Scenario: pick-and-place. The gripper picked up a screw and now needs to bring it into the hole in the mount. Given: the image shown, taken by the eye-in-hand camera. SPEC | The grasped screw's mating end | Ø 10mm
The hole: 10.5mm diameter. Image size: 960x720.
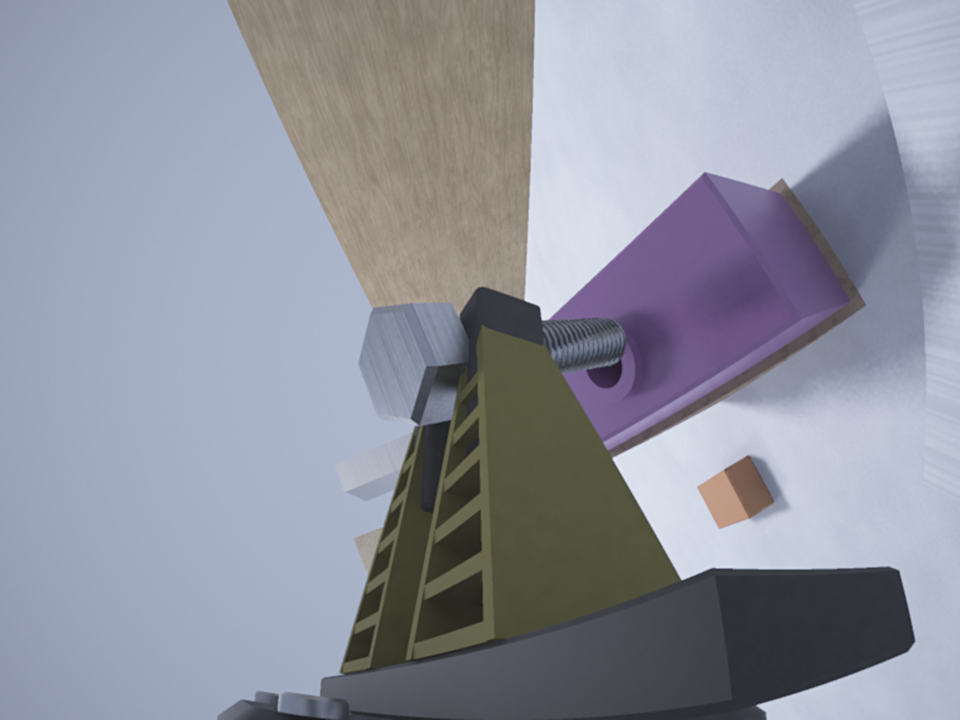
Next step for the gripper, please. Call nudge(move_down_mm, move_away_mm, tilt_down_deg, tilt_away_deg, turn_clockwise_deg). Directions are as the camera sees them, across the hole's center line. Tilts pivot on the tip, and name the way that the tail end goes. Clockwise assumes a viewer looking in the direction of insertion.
nudge(4.5, 5.9, 3, 7, 0)
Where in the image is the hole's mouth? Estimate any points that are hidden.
(603, 364)
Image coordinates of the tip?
(606, 341)
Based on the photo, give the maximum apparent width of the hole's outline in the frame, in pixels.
48
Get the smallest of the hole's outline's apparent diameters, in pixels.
36
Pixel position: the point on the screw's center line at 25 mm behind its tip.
(527, 350)
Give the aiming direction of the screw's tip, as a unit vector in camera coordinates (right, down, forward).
[0.72, -0.08, 0.69]
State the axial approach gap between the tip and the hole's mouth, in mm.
4.1
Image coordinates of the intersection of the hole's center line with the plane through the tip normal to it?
(591, 368)
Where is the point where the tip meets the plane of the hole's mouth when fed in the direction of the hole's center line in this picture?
(618, 338)
